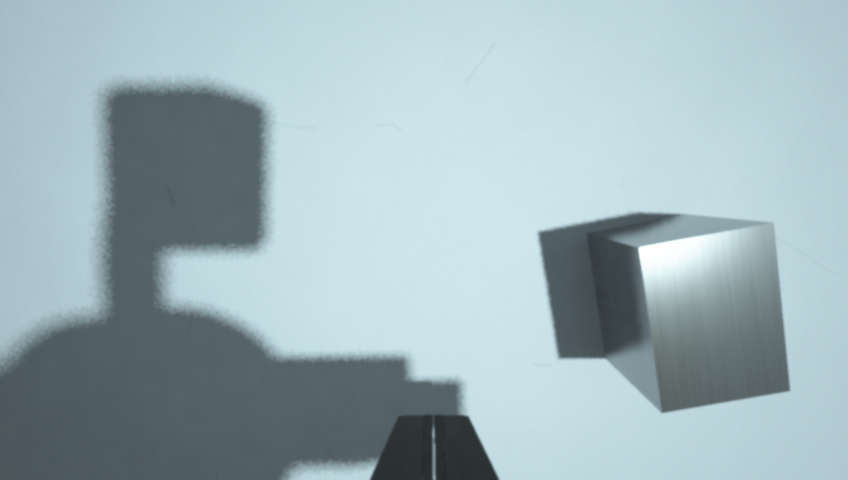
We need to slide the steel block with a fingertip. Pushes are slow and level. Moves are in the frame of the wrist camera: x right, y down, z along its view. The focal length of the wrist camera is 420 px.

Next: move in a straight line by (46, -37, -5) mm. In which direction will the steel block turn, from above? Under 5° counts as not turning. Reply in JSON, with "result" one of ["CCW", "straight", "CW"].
{"result": "CW"}

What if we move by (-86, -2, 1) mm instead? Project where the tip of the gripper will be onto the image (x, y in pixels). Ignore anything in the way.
(55, 413)
